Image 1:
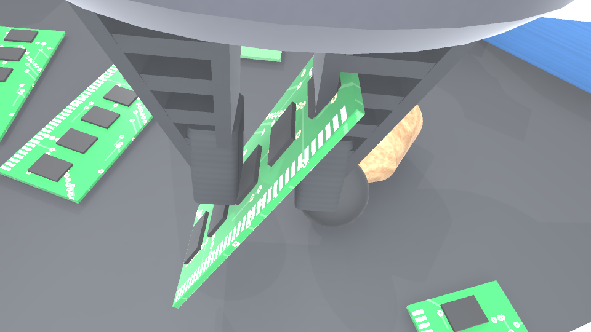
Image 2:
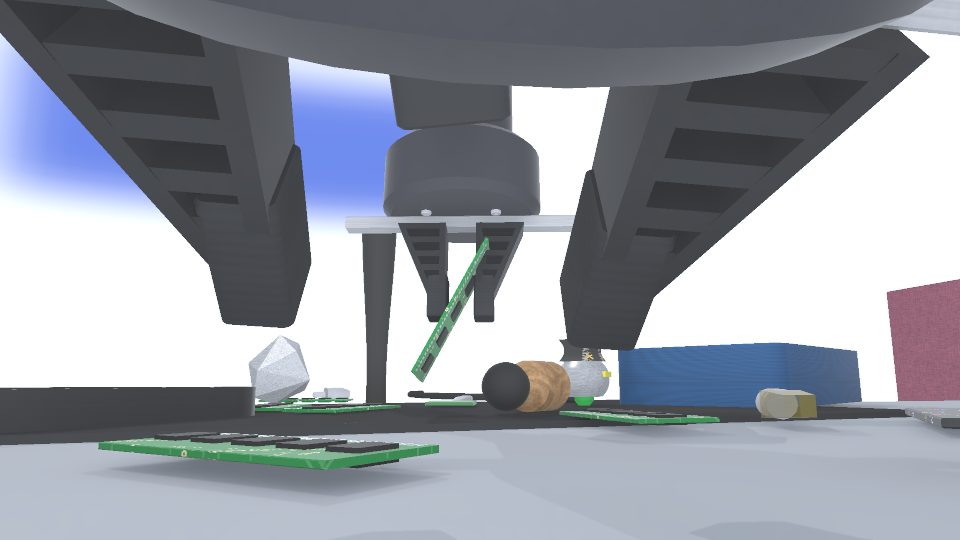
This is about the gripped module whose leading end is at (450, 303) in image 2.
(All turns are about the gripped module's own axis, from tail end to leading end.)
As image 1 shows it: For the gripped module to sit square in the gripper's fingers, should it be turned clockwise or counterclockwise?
counterclockwise
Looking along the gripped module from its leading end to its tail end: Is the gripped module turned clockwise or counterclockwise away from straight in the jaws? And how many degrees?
clockwise, 28°
